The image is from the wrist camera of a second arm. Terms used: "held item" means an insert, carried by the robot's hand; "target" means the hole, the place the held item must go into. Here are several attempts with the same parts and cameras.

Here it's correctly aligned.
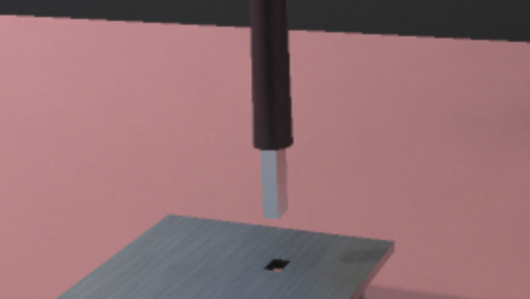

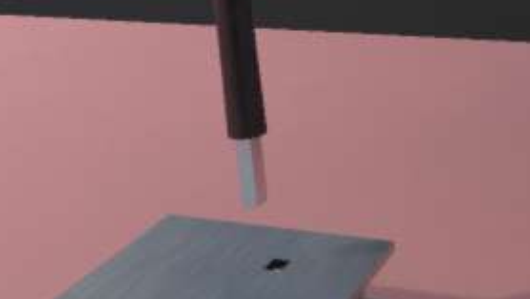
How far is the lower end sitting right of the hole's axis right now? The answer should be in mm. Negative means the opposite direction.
-3
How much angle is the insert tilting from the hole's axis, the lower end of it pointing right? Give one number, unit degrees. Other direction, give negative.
+4
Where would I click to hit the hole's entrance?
[277, 264]
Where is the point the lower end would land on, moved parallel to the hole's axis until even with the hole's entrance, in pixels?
[257, 259]
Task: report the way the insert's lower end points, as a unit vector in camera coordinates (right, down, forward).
[0.11, 0.91, 0.40]
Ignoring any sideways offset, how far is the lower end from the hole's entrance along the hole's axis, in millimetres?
9 mm

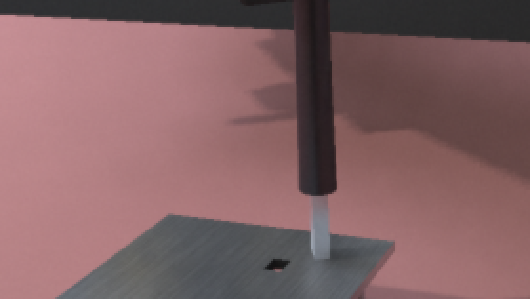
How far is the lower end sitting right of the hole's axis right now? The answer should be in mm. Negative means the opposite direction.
+7
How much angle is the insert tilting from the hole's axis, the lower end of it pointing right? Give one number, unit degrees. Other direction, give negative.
+1
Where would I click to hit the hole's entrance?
[277, 264]
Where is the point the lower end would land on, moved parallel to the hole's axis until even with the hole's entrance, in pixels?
[320, 256]
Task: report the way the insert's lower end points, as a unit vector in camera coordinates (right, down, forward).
[0.06, 0.90, 0.44]
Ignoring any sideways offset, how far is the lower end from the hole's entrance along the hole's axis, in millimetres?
0 mm

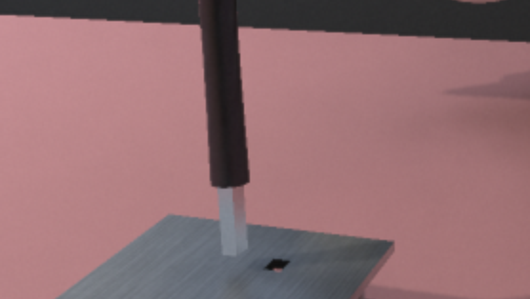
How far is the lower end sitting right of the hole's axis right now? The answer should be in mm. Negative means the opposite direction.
-6
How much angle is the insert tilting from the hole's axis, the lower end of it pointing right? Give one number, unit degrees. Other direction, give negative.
+1
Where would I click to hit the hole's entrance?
[277, 264]
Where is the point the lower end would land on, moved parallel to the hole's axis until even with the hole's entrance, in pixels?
[236, 266]
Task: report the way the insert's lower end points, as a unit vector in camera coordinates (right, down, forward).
[0.06, 0.93, 0.37]
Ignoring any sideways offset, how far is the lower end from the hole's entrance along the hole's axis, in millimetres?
2 mm

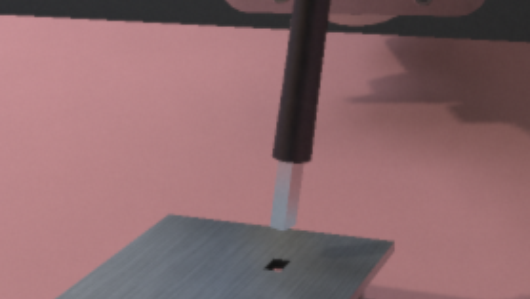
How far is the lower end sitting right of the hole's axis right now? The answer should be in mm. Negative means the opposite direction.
+1
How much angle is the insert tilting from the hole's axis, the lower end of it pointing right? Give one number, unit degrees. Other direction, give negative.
-9
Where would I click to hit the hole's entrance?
[277, 264]
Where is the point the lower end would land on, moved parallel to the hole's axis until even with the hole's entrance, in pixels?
[283, 257]
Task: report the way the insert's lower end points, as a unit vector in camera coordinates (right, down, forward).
[-0.11, 0.91, 0.39]
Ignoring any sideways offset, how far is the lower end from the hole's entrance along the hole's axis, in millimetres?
5 mm

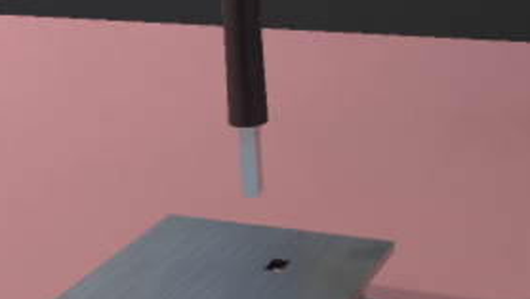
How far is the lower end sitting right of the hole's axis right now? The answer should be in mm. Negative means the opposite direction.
-3
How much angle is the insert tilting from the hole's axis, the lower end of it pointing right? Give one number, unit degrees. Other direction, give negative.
+1
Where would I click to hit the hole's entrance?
[277, 264]
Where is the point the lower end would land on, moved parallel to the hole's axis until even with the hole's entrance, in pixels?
[255, 265]
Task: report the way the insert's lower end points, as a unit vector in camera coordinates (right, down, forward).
[0.06, 0.90, 0.43]
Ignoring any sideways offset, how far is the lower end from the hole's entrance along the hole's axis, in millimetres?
11 mm

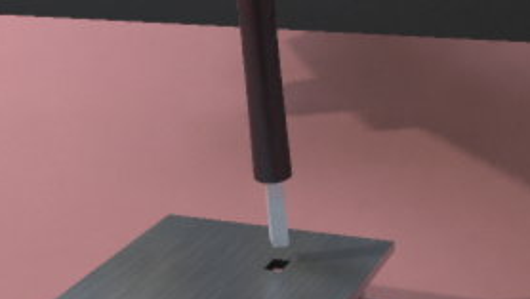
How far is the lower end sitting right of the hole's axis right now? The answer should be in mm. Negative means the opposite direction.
0
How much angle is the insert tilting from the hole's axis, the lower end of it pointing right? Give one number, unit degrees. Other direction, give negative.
+3
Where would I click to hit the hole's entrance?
[277, 264]
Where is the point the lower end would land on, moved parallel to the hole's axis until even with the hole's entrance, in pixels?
[279, 259]
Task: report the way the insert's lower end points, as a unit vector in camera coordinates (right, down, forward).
[0.10, 0.88, 0.47]
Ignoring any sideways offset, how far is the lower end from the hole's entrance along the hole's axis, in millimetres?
3 mm

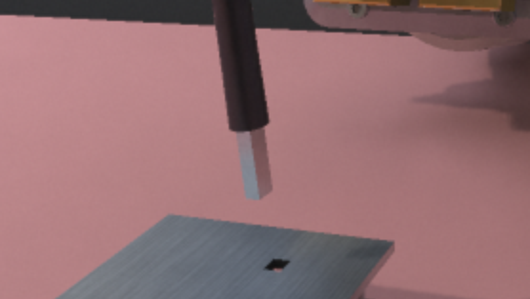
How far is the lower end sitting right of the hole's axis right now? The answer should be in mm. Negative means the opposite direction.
-2
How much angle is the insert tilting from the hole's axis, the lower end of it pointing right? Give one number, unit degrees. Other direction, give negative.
+6
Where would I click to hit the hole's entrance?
[277, 264]
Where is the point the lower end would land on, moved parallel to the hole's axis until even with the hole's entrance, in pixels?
[262, 262]
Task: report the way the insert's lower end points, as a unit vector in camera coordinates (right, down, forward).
[0.14, 0.89, 0.44]
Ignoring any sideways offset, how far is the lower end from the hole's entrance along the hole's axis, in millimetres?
11 mm
